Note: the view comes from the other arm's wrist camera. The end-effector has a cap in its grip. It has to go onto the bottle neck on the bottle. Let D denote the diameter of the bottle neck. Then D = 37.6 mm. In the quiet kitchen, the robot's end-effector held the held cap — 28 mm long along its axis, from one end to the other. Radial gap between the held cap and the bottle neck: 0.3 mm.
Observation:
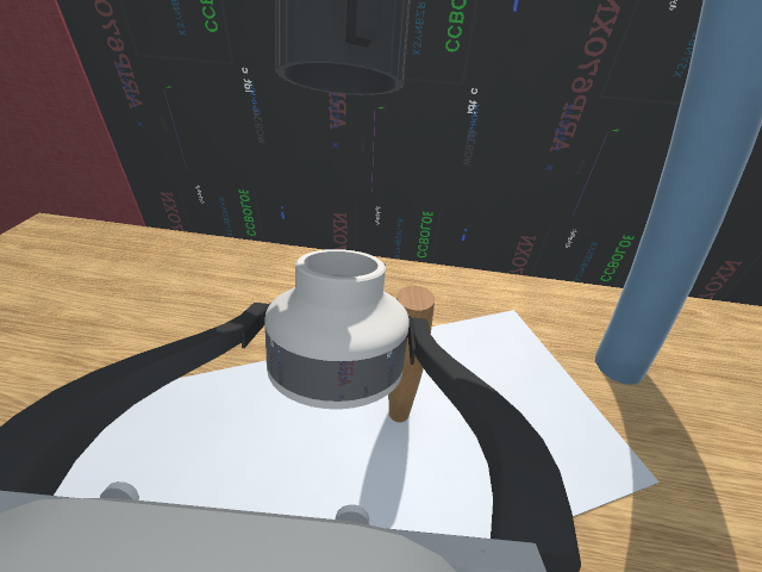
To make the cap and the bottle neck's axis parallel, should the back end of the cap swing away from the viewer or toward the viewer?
Toward
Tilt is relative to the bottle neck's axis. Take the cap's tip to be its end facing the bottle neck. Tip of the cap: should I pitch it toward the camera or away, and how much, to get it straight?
Away, 8°
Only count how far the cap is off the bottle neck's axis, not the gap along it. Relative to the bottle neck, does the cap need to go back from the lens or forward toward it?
Back from the lens, 3.7 mm.
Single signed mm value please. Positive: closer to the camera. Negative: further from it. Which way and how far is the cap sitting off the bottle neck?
3.7
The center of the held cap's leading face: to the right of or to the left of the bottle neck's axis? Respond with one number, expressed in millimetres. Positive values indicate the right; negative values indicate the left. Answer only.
-3.0
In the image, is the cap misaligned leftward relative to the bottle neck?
Yes
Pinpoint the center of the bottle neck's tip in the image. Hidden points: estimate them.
(341, 263)
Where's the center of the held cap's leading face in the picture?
(341, 80)
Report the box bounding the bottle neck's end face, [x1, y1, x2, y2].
[297, 249, 383, 279]
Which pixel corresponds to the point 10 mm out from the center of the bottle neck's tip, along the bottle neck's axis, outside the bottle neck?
(342, 240)
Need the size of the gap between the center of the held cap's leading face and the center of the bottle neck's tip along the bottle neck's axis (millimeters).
67.1 mm
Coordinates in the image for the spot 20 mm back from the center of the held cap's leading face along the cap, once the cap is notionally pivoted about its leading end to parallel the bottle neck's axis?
(343, 9)
